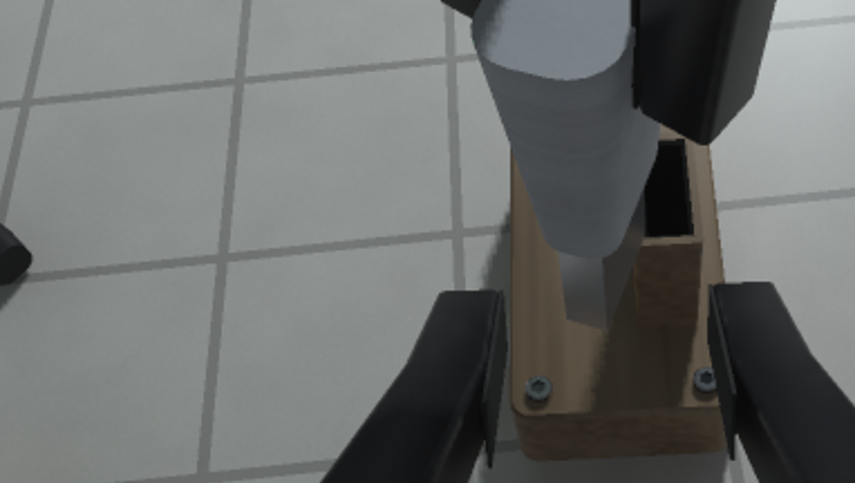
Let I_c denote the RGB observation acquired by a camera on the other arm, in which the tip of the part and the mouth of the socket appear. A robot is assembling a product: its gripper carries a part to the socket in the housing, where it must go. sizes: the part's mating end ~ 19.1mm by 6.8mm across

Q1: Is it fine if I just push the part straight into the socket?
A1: No. Roll the part 21.5° counterclockwise, as seen from its back end. Move the part 10.0 mm right and 18.7 mm to the far side. Then slide it straight in.
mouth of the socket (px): (664, 187)
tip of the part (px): (606, 279)
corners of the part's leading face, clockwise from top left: (606, 231), (643, 240), (607, 331), (569, 320)
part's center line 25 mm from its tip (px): (600, 189)
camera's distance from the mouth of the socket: 19.3 cm
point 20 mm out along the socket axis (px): (665, 111)
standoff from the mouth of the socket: 0.4 mm
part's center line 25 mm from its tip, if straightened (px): (600, 188)
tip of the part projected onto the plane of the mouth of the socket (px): (606, 281)
